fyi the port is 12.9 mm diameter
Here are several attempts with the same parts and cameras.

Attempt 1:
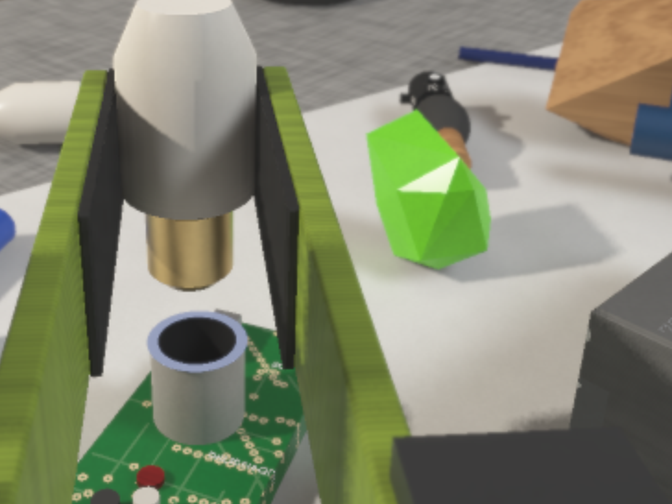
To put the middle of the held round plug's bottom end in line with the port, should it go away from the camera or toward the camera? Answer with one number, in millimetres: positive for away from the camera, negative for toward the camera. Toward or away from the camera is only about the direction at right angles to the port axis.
11.6
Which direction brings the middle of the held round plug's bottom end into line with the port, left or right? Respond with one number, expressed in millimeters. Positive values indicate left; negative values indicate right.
-0.8
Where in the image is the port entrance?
[197, 340]
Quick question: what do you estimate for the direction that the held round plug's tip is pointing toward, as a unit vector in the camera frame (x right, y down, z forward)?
[0.00, 0.92, 0.40]
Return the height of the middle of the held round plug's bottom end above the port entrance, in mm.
19.7 mm

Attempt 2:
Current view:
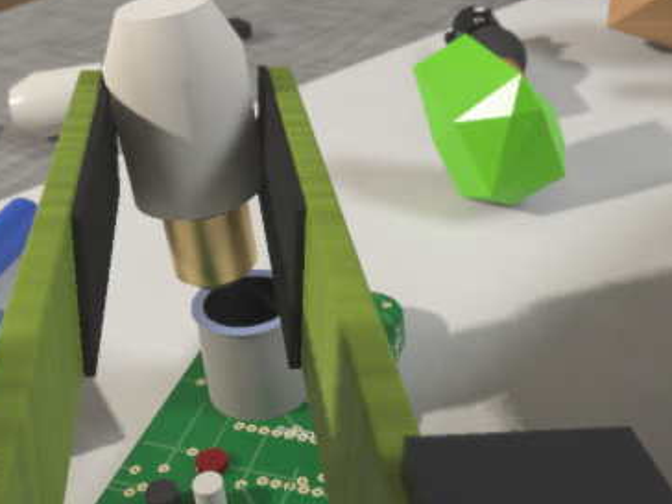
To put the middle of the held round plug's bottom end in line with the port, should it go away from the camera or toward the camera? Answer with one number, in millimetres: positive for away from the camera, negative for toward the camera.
-2.2
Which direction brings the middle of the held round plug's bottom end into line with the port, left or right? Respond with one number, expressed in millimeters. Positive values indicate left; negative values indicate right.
-3.5
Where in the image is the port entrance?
[247, 300]
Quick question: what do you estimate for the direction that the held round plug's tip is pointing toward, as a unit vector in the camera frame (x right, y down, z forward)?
[0.17, 0.90, 0.40]
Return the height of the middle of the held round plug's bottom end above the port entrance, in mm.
4.1 mm

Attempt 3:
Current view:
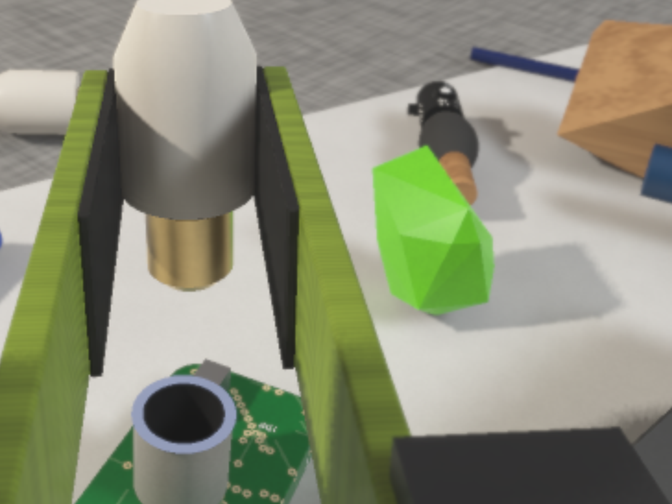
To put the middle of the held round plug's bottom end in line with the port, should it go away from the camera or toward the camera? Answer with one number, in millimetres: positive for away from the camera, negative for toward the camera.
0.0
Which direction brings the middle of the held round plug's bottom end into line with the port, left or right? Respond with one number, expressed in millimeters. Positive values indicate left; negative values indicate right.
0.0
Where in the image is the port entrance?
[184, 412]
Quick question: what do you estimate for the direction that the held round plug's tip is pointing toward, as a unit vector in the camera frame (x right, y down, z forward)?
[0.00, 0.92, 0.40]
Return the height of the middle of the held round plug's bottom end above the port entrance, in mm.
26.6 mm

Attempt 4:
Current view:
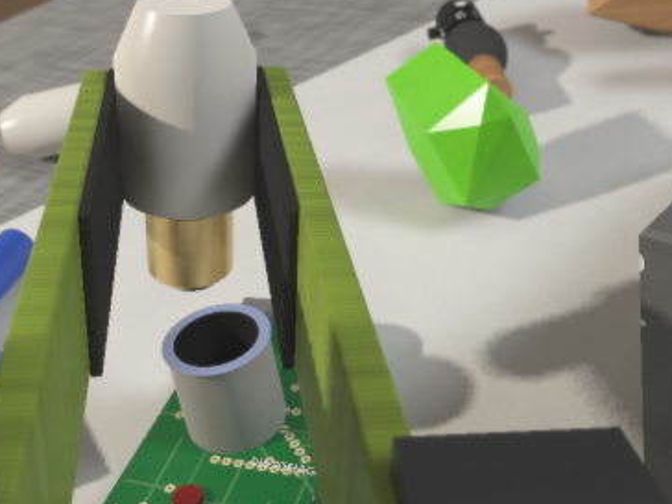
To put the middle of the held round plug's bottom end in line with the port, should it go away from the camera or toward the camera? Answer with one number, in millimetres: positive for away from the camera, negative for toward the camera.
-1.3
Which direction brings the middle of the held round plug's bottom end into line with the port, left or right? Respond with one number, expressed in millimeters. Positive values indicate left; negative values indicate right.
-1.2
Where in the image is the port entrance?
[216, 338]
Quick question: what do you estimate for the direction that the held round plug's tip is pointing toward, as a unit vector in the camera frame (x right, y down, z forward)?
[0.00, 0.92, 0.40]
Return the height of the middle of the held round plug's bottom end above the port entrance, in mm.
10.8 mm

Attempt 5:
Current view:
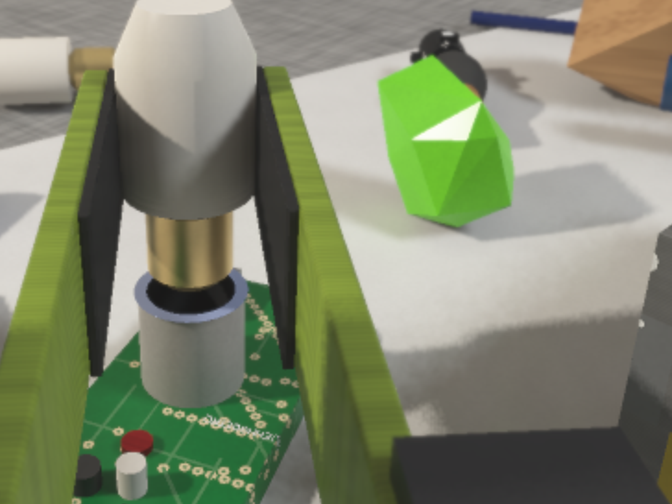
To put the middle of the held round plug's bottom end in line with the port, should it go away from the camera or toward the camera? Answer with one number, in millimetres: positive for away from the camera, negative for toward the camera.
0.0
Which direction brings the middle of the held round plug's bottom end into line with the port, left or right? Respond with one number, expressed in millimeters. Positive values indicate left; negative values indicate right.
0.0
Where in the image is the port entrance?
[191, 289]
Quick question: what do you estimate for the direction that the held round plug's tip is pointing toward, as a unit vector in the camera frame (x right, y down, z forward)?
[0.00, 0.92, 0.40]
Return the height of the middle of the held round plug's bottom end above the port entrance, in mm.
2.4 mm

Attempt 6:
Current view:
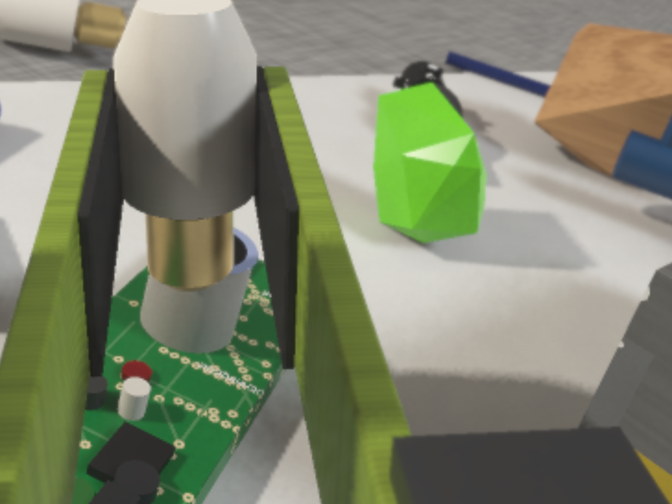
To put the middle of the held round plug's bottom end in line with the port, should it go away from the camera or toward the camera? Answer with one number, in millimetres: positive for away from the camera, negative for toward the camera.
11.6
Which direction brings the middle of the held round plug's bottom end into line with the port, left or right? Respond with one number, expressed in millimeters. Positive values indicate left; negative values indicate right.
-1.2
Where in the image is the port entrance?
[207, 244]
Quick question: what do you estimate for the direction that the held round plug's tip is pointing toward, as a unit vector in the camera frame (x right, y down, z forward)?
[0.00, 0.92, 0.40]
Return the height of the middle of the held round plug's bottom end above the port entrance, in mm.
1.1 mm

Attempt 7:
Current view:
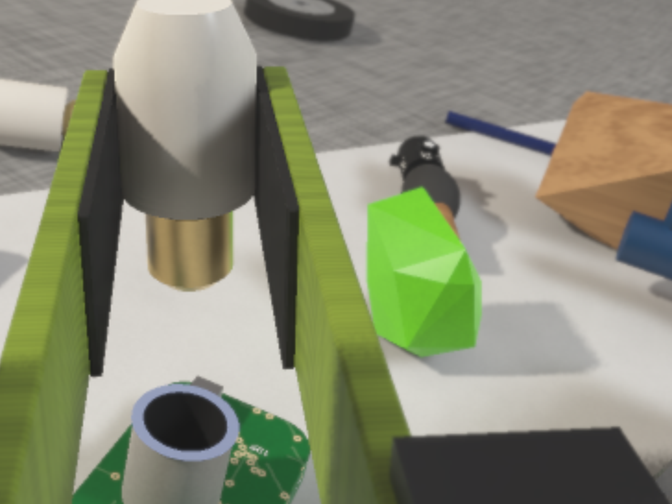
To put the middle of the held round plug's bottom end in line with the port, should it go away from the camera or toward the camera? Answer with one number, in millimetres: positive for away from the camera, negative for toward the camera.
-2.3
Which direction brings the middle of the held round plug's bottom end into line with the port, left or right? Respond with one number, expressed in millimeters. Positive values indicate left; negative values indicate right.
-3.4
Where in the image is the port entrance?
[185, 420]
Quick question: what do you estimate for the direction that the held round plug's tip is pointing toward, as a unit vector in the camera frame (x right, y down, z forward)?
[0.00, 0.92, 0.40]
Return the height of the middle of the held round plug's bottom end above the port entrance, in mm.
24.0 mm

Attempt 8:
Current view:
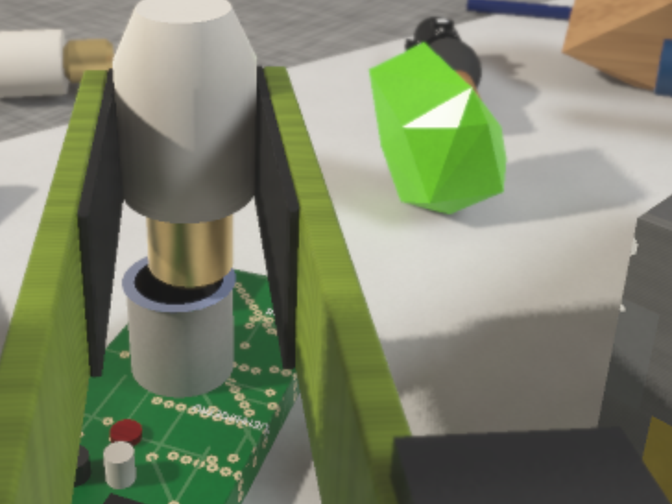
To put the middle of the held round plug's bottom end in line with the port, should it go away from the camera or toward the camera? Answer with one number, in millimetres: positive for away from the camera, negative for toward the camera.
-0.2
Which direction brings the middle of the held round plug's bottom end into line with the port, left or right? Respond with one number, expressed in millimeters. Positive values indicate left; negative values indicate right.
1.8
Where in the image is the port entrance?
[178, 279]
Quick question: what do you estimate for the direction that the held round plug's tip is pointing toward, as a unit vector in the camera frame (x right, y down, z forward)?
[0.00, 0.89, 0.45]
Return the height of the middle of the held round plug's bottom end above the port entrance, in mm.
1.0 mm
